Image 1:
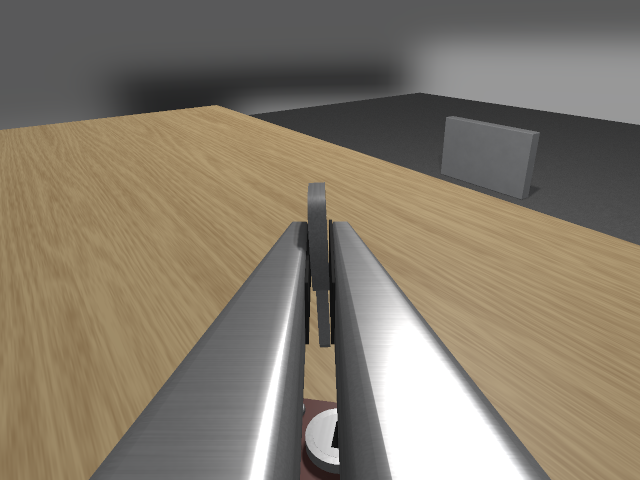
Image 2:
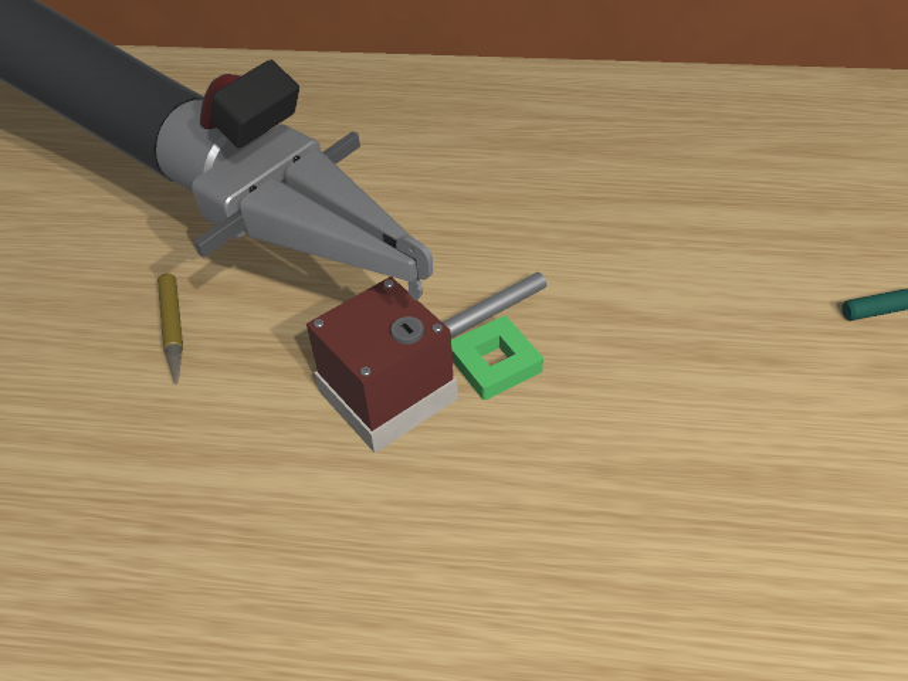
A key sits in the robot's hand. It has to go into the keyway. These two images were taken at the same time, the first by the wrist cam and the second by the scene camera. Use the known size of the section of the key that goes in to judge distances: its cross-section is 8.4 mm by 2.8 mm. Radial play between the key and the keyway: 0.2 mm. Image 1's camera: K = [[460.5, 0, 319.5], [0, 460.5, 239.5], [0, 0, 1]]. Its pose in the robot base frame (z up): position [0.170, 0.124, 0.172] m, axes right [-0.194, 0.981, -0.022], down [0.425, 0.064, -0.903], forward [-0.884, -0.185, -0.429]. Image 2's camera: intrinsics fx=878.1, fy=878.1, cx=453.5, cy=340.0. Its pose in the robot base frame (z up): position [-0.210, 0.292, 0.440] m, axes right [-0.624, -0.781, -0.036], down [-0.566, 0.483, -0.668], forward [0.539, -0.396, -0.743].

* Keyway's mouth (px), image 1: (339, 434)
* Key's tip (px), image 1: (325, 344)
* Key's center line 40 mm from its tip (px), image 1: (316, 196)
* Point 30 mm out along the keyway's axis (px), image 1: (339, 344)
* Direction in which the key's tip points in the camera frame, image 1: [0.05, 0.91, 0.40]
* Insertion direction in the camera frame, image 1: [0.02, 0.90, 0.43]
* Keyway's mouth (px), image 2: (407, 328)
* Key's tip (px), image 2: (416, 298)
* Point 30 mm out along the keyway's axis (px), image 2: (403, 291)
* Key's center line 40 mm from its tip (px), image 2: (414, 243)
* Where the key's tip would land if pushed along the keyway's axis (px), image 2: (419, 329)
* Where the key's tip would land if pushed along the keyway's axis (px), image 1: (326, 417)
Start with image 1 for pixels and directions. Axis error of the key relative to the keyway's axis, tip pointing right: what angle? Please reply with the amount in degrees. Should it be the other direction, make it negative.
2
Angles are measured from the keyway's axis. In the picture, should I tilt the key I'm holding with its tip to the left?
Yes
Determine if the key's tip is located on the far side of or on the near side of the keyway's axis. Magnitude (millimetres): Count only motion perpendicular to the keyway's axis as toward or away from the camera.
Far side, 6.0 mm
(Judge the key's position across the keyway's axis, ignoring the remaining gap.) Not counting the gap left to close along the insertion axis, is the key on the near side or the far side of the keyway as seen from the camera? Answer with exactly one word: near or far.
far
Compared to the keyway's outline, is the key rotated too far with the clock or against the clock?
against
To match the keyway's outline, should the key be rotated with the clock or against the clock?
with
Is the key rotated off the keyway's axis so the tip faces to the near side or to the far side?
Near side
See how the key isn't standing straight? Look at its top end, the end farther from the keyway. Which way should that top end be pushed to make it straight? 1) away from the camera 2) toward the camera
2
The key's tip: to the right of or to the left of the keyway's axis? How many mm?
Left, 3.5 mm
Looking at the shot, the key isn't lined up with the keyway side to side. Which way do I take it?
Right
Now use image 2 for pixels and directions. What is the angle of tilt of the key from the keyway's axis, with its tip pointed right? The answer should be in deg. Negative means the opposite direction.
-2
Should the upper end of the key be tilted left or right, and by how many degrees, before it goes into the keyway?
Left, 2 degrees
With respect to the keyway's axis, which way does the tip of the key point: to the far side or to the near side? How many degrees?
0 degrees
